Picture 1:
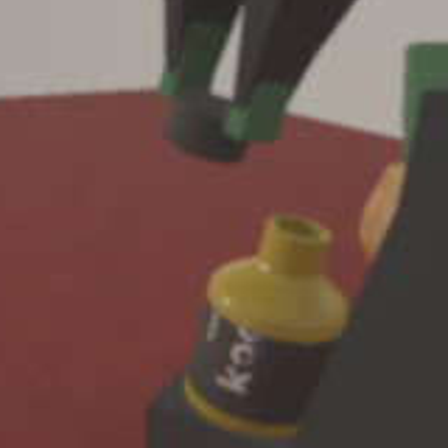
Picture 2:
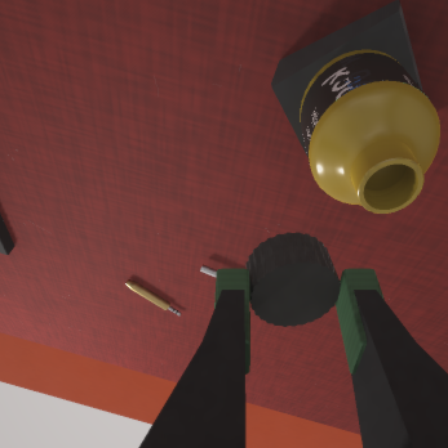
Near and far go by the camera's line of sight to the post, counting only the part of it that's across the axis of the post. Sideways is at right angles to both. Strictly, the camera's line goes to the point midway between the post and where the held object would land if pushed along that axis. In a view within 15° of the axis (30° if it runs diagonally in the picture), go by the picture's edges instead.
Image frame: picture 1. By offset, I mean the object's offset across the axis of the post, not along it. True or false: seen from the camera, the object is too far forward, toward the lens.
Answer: False

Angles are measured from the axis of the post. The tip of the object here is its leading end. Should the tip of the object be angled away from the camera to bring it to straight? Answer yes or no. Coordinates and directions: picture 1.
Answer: no

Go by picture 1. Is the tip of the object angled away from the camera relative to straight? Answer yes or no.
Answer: yes

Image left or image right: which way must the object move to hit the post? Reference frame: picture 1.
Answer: Image right

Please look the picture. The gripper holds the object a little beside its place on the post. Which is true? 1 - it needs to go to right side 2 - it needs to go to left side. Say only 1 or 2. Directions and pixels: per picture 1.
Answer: 1

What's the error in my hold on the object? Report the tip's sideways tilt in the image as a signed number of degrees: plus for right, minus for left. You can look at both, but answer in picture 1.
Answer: -5°

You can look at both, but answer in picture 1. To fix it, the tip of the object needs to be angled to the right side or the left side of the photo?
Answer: It needs to be angled to the right side.
